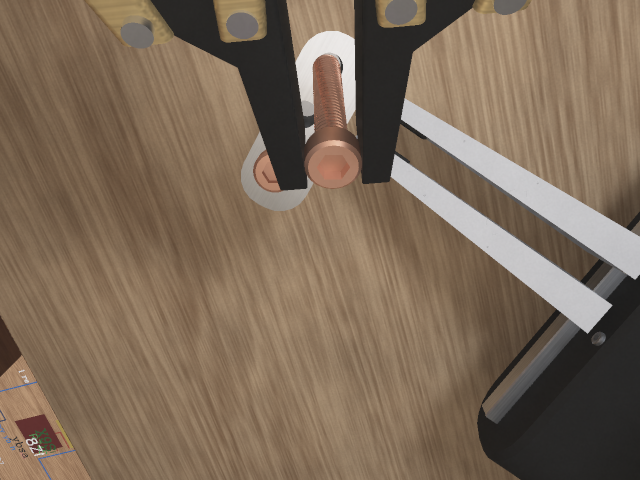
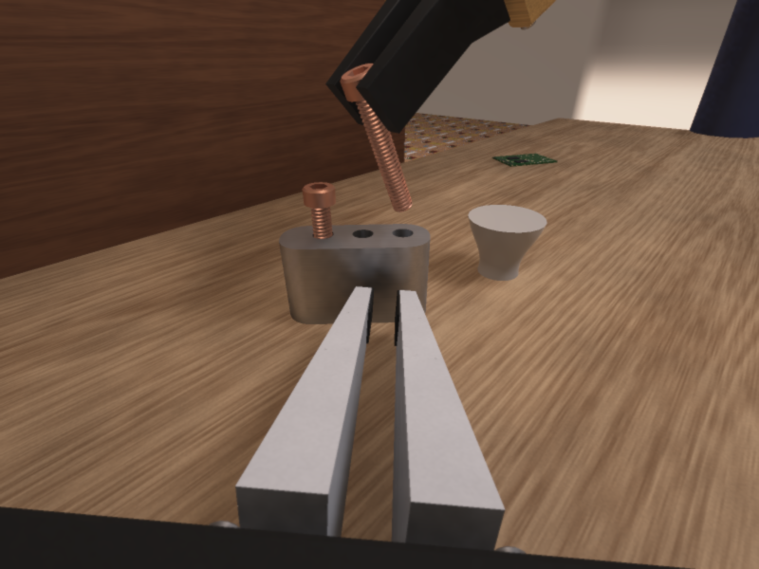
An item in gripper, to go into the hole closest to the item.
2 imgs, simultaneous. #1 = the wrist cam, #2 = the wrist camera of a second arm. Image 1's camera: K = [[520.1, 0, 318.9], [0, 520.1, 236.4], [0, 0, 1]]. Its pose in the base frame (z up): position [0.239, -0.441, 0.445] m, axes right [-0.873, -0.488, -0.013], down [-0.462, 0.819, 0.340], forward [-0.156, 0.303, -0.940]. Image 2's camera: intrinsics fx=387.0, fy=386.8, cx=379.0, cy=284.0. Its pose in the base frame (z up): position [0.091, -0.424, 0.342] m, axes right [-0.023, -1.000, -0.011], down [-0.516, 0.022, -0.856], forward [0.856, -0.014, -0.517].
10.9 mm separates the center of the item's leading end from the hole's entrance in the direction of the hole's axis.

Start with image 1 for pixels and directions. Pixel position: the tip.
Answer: (326, 67)
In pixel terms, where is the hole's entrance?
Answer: (329, 67)
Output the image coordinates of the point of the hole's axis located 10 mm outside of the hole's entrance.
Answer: (329, 68)
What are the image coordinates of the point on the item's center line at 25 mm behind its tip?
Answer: (329, 108)
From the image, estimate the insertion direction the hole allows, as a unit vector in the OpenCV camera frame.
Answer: [0.01, -0.34, 0.94]
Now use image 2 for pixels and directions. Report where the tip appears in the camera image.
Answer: (403, 206)
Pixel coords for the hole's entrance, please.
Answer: (402, 233)
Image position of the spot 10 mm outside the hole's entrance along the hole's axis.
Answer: (403, 209)
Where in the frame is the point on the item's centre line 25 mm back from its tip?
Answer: (383, 148)
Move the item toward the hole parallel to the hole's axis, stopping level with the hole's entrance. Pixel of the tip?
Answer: (402, 232)
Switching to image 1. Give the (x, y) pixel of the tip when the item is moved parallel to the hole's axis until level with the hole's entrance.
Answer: (326, 65)
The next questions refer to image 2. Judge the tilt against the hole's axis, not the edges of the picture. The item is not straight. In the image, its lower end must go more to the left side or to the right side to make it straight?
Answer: left
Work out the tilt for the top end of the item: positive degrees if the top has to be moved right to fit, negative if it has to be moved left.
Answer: +17°
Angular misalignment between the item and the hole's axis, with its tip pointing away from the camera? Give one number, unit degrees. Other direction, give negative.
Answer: 14
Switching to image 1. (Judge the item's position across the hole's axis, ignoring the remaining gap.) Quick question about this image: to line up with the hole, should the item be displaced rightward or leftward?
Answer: It should be displaced rightward.
